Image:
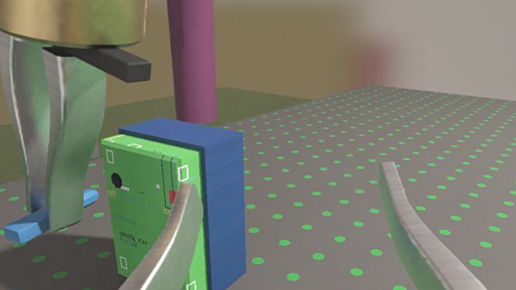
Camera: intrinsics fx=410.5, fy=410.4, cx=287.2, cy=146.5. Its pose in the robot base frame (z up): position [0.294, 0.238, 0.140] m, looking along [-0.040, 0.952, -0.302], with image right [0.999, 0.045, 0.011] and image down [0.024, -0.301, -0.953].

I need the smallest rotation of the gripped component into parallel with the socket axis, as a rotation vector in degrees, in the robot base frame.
[-2, 1, -6]
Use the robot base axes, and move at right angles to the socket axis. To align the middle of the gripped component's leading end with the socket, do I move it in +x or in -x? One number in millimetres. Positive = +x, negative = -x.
-4.8
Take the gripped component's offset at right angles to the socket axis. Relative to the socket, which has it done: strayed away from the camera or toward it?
toward
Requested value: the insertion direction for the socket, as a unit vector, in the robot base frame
[0.48, 0.88, 0.00]
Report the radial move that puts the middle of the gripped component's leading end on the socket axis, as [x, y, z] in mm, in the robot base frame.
[-4.8, 2.6, 0.0]
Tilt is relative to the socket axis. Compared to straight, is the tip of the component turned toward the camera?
No
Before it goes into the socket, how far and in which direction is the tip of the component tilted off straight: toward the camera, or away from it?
4.7° away from the camera
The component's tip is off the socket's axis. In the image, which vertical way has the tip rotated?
Up
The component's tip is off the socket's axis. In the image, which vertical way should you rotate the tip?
Down
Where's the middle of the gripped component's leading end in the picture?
x=95, y=194
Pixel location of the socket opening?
x=116, y=180
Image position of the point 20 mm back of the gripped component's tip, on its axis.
x=56, y=213
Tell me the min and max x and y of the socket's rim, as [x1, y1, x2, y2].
[111, 173, 121, 187]
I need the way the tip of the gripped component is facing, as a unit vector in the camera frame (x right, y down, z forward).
[0.42, -0.31, 0.85]
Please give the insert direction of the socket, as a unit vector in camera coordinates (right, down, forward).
[0.51, -0.25, 0.82]
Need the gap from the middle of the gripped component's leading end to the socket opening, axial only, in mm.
15.8 mm
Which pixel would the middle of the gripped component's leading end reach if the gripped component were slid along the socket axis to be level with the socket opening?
x=123, y=182
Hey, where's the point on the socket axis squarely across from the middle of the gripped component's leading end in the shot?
x=87, y=191
